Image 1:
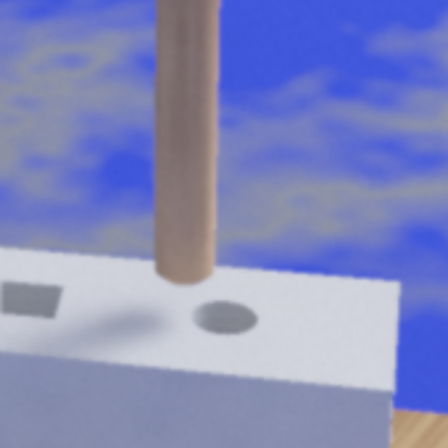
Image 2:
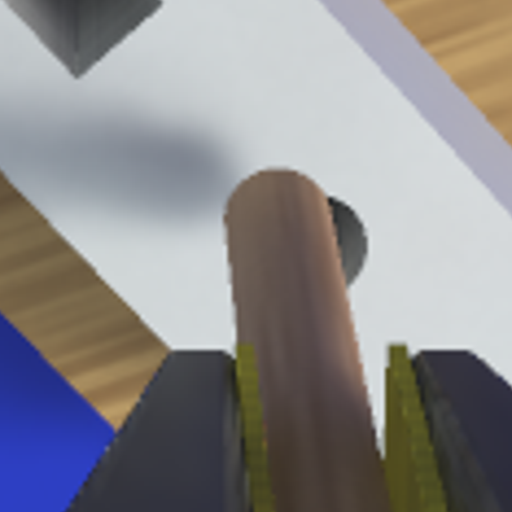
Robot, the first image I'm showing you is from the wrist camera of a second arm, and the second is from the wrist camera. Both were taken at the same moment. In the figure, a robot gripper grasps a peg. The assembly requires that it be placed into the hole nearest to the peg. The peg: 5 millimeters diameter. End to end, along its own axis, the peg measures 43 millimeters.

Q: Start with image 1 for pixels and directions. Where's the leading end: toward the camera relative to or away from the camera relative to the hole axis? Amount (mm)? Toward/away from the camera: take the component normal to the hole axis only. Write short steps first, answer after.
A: Image 1: leading end at (184, 275), hole at (224, 317)
Image 2: leading end at (276, 214), hole at (310, 247)
Let g be the gap along the axis, d the offset away from image 1's camera, and s the offset to the right in image 1
s ≈ -3.3 mm
In image 1 it looks 3.4 mm out along the axis: 0.85 g + 0.53 d = 3.4
In image 2 it looks -1.3 mm across the axis (right is positive): 0.81 d + 0.58 s = -1.3
Solving: g = 3.5 mm, d = 0.8 mm
=> 0.8 mm away
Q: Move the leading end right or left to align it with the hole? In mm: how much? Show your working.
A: Leading end at (184, 275), hole at (224, 317)
Gap along the axis ≈ 3.5 mm
Pushed straight in, it lands at (183, 310)
Its miss has a component of 40.8 px left
Scale that way ≈ 12.31 px/mm
Offset = 40.8 / 12.31 = 3.3 mm
=> 3.3 mm right
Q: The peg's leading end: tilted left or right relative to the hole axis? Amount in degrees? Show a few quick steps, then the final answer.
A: Leading end at (184, 275)
20 mm back along its center line: (186, 61)
If it were straight, that would be at (186, 61)
The difference has a component of 0.0 px right
At about 12.82 px/mm, that's 0.0 / 12.82 = 0.0 mm
Its tail end leans asin(0.0 / 20) = 0° that way
=> 0°
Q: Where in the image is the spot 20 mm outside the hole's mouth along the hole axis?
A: (228, 105)
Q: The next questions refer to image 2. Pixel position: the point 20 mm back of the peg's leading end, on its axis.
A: (301, 372)
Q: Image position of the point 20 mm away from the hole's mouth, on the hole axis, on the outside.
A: (339, 405)
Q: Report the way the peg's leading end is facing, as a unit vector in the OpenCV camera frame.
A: [0.00, -0.39, 0.92]
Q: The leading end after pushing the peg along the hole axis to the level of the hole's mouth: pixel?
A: (272, 190)
